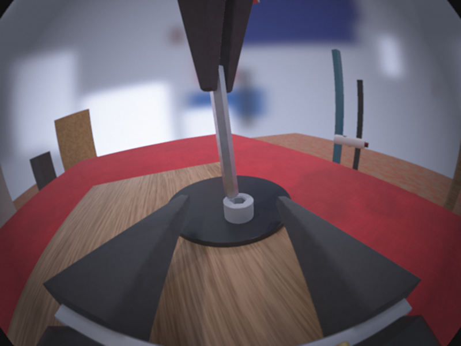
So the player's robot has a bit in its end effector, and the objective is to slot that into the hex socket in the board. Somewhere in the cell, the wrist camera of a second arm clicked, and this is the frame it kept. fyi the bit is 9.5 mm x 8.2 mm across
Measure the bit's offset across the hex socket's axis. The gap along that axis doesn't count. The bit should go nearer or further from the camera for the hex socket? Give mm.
Nearer, 3 mm.

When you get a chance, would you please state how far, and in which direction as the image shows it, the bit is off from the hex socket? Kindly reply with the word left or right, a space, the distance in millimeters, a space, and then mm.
left 4 mm

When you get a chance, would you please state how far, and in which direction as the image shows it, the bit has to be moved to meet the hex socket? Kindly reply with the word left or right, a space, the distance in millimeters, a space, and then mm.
right 4 mm

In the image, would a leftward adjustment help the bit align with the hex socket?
No

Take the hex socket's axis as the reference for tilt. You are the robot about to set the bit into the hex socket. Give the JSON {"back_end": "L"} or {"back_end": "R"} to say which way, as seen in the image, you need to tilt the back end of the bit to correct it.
{"back_end": "R"}
